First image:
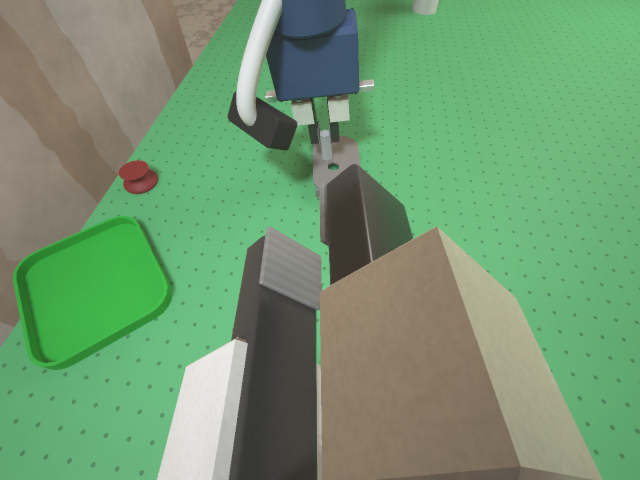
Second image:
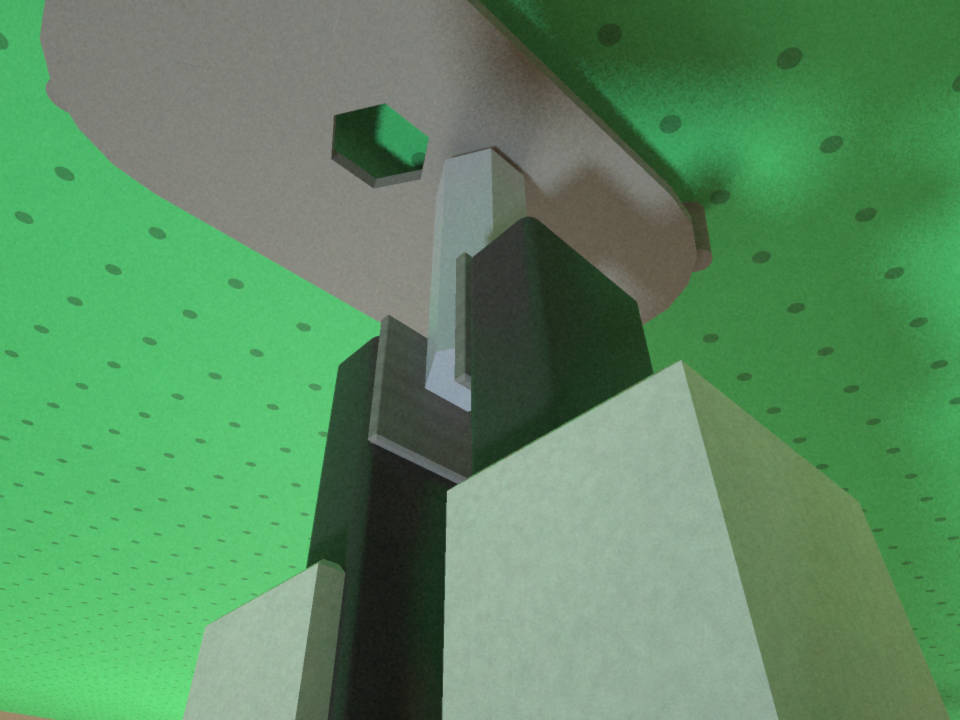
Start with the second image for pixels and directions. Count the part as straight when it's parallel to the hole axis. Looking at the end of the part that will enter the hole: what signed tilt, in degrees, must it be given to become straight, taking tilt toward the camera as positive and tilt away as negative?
5°
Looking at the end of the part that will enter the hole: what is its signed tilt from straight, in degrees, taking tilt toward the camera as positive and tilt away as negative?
-5°
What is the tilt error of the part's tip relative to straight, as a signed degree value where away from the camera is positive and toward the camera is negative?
+5°
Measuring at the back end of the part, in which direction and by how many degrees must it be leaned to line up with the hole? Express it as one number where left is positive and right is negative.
+3°
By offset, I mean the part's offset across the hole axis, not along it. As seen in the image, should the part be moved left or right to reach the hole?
Left
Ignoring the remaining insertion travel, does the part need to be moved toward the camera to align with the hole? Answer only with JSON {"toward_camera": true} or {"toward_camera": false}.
{"toward_camera": true}
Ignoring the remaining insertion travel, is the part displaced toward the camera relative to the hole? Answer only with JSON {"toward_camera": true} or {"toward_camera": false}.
{"toward_camera": false}
